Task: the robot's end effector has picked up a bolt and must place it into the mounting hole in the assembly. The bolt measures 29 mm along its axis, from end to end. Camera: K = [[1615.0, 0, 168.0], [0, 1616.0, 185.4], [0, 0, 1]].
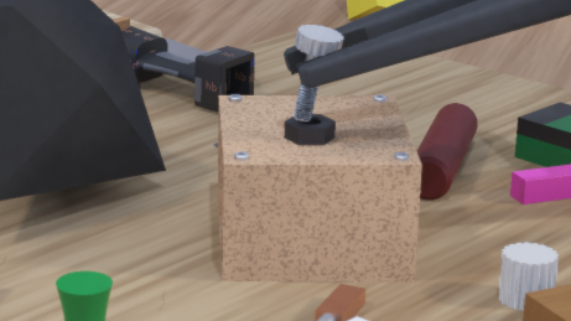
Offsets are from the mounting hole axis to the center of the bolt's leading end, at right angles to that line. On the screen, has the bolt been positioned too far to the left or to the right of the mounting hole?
It has been positioned too far to the left.
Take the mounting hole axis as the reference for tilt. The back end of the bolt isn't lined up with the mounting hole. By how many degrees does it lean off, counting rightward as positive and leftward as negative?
+10°
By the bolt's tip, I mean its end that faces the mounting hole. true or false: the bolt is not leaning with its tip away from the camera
false
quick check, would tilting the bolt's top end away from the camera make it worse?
no
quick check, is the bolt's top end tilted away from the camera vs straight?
no
